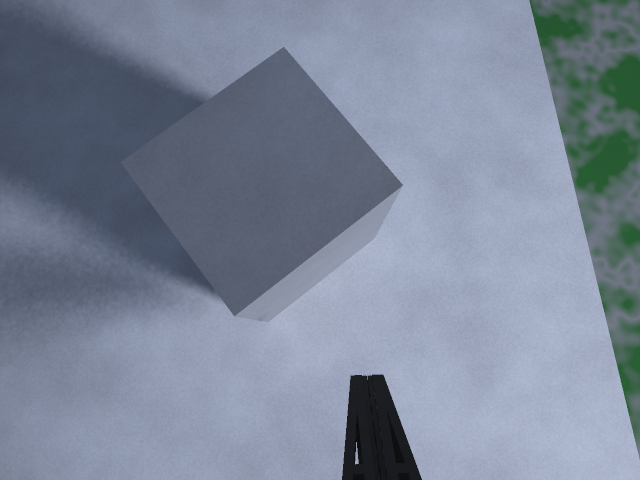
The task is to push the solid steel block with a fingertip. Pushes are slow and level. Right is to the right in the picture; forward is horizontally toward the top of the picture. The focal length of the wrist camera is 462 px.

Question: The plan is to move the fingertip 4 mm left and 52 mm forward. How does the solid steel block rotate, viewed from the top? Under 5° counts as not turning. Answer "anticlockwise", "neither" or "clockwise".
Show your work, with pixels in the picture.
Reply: The push goes from [366, 387] to [350, 209].
In the picture, it goes mostly up.
The center of mass is at [274, 208]. Projected to the push's height, it's at [272, 202].
The push's line passes right of the center of mass.
Pushing up, right of the center of mass, turns it counterclockwise.
Answer: anticlockwise
